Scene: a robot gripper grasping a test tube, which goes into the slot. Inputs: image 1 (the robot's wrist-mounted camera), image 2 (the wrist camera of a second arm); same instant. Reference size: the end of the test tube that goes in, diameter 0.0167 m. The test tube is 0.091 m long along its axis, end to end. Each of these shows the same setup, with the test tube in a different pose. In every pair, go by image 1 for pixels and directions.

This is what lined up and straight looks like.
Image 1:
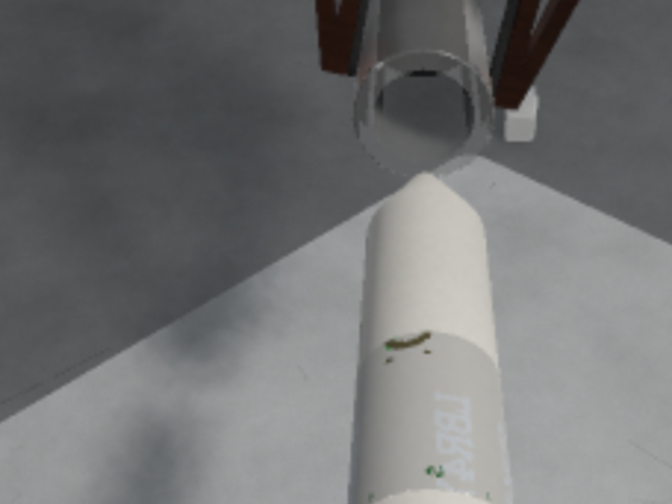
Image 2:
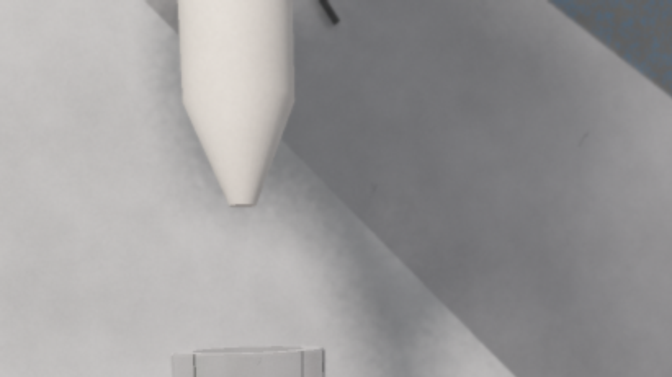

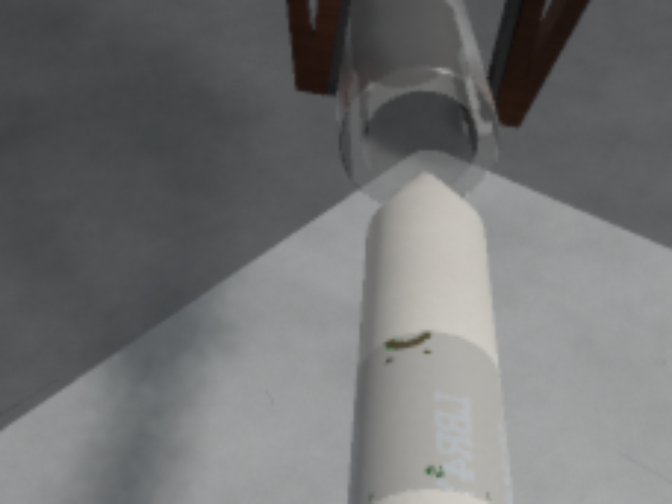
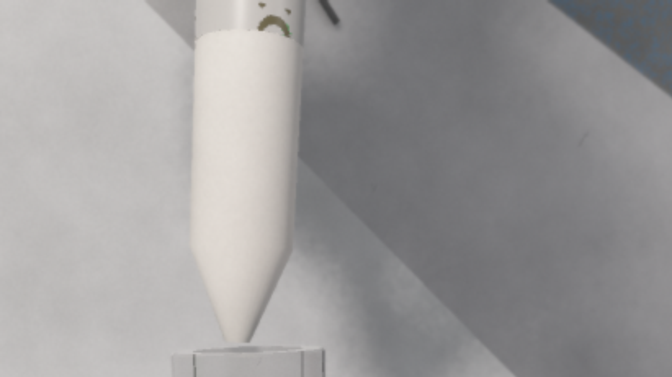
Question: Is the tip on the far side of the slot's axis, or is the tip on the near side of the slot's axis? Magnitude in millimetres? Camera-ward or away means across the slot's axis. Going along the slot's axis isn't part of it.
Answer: far side, 6.5 mm
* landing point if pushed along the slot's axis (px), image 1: (424, 181)
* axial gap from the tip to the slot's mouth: 1.0 mm

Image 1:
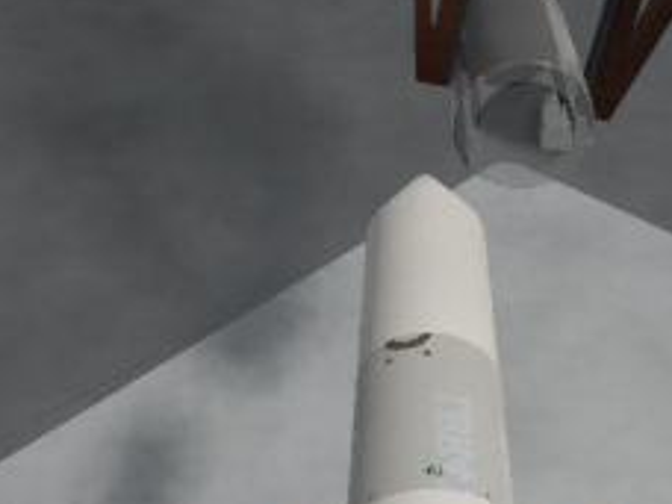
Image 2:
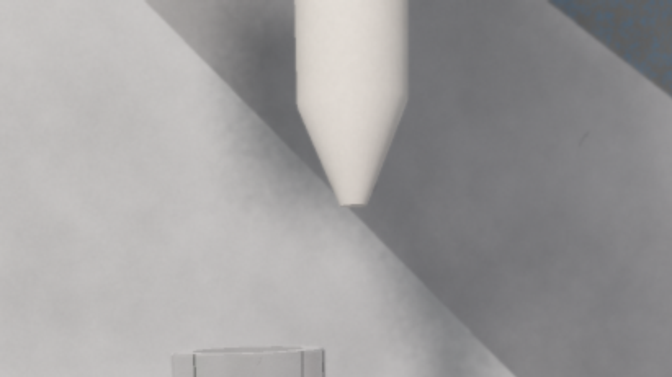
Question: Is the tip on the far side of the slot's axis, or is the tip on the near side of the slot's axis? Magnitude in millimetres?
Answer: near side, 3.6 mm
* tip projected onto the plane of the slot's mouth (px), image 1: (423, 121)
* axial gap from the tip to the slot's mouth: 21.6 mm

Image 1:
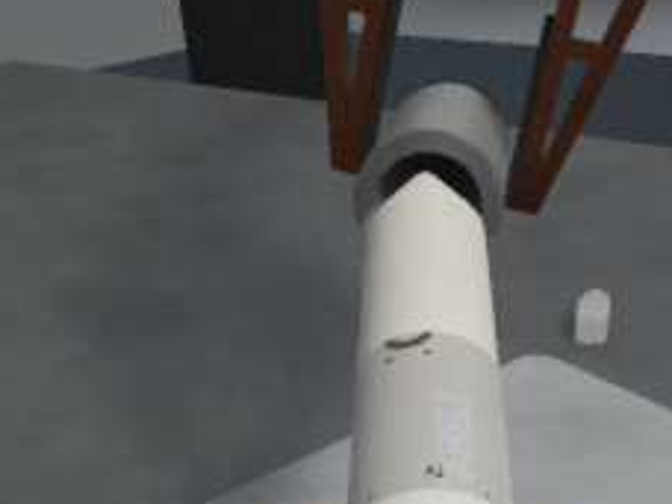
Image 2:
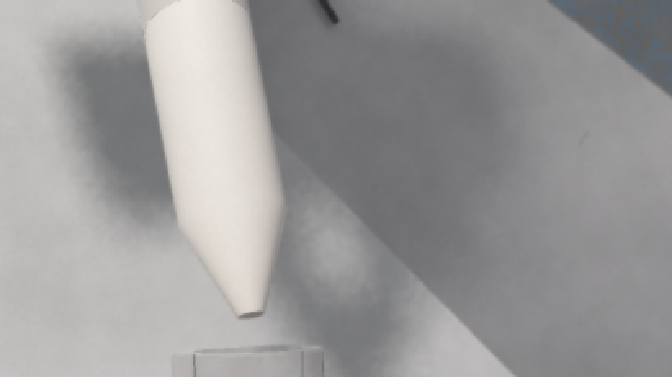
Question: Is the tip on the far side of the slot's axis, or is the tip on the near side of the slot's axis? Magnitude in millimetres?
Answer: near side, 4.6 mm
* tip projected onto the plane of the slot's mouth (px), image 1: (428, 175)
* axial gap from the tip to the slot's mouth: 5.4 mm
